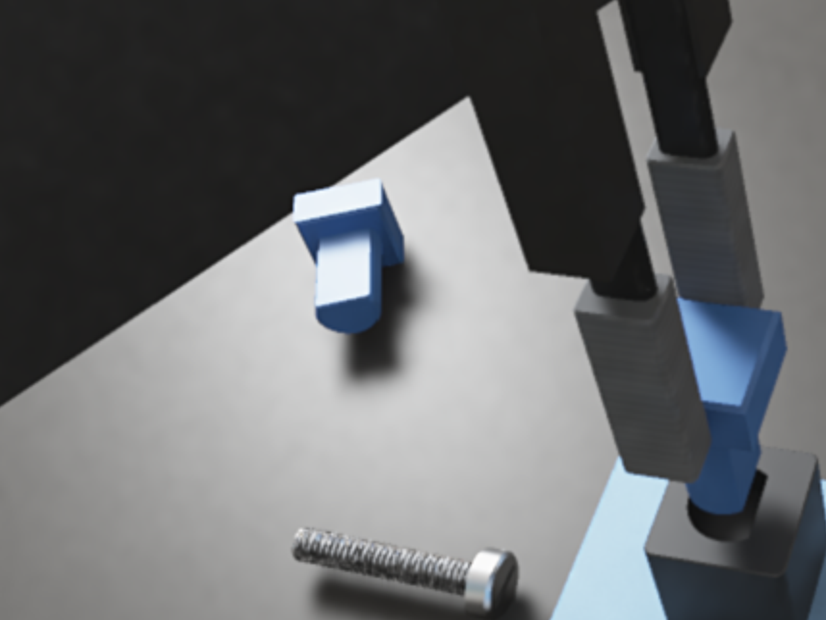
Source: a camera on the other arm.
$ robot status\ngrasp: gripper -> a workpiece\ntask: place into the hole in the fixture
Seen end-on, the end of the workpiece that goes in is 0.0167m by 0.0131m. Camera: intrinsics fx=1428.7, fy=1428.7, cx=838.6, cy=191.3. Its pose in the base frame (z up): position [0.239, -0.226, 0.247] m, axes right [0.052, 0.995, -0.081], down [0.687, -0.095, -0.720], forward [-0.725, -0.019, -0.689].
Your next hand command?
It's lined up and straight, so slide it straight in.
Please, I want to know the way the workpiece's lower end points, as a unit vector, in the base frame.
[0.00, 0.00, -1.00]
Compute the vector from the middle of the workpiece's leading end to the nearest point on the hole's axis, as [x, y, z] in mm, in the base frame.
[0.4, -0.3, 0.0]
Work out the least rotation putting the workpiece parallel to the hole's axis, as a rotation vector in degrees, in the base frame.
[0, 0, 0]
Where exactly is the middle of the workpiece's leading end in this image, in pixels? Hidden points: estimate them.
(728, 479)
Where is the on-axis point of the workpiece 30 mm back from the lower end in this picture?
(706, 381)
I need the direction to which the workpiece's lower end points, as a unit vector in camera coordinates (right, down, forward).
[0.08, 0.72, 0.69]
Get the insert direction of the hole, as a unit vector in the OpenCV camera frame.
[0.08, 0.72, 0.69]
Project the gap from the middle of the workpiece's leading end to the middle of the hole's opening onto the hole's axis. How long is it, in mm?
7.0 mm
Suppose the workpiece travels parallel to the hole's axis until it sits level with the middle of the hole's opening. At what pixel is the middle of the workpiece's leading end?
(733, 500)
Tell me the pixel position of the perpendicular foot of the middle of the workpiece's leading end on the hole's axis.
(727, 481)
